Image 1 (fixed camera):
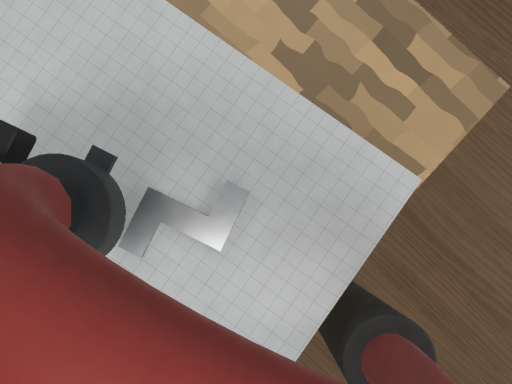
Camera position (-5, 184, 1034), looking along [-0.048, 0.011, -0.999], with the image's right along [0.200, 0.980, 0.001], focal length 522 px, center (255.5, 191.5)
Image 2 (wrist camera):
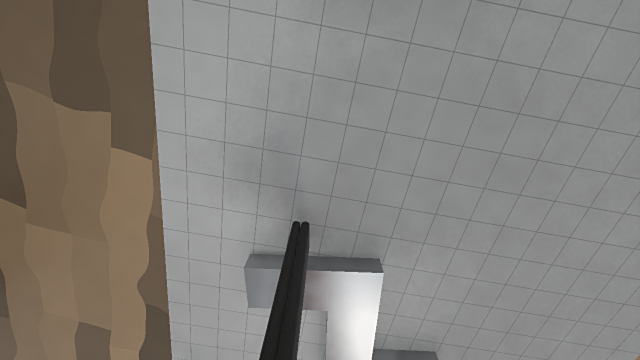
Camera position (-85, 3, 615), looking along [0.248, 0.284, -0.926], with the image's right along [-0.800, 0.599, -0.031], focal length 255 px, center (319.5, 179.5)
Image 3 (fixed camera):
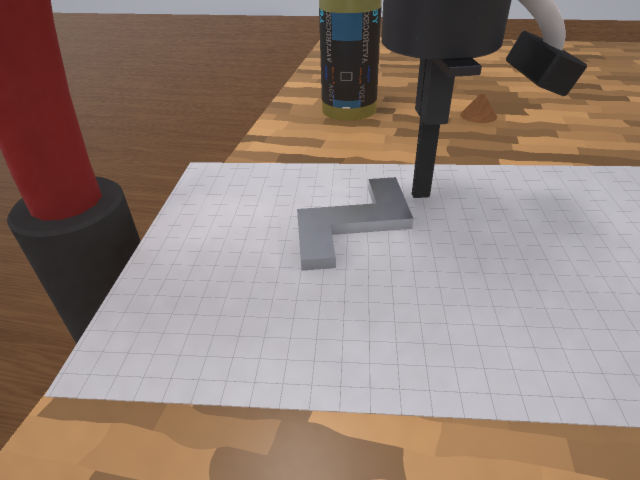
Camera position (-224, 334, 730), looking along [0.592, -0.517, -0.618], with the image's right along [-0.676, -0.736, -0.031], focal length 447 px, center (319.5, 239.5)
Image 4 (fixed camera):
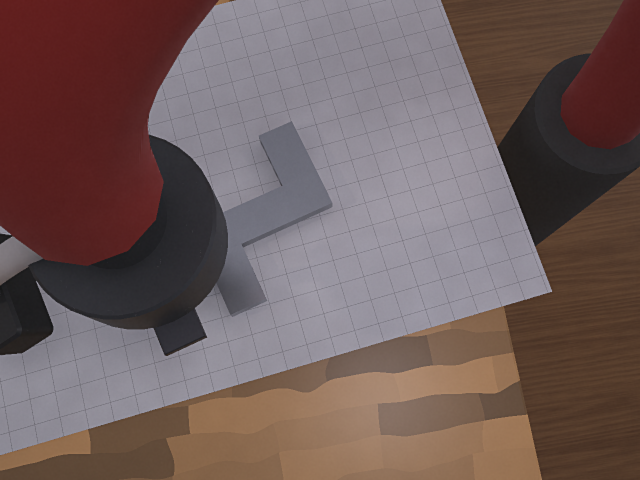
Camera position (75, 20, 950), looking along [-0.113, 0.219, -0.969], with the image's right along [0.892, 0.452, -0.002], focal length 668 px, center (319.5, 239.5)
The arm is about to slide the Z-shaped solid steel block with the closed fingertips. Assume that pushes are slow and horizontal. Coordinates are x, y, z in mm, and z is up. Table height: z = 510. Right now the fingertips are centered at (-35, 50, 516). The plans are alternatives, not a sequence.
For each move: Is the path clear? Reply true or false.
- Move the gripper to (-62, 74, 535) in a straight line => true
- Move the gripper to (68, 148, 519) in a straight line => false
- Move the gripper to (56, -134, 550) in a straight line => true
